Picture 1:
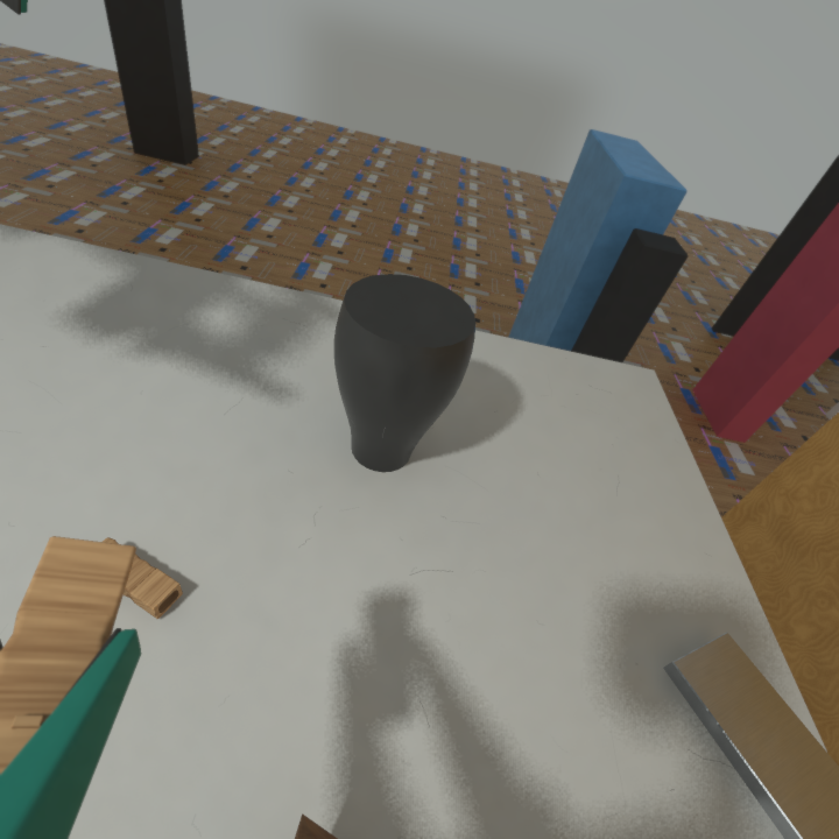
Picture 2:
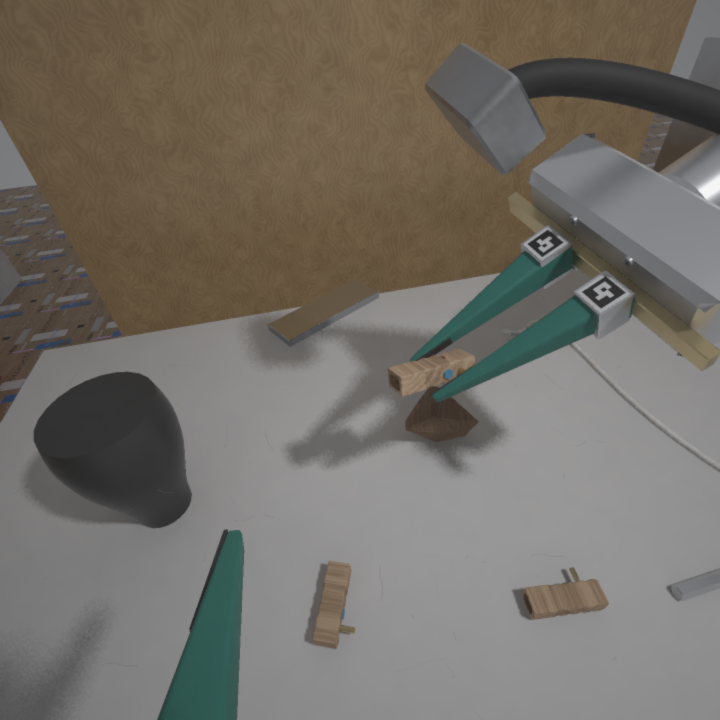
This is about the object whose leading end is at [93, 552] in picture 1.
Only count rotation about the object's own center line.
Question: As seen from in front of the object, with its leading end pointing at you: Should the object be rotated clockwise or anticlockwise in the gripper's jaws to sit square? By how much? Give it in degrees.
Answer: 28° clockwise
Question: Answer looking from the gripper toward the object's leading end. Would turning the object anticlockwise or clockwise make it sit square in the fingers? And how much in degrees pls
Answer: 28° anticlockwise
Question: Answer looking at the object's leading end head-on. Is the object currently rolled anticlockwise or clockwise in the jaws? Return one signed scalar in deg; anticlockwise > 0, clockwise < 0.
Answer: 28
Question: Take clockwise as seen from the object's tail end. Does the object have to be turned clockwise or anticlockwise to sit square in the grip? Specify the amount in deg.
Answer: 28° anticlockwise
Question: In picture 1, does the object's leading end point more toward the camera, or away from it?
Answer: Away
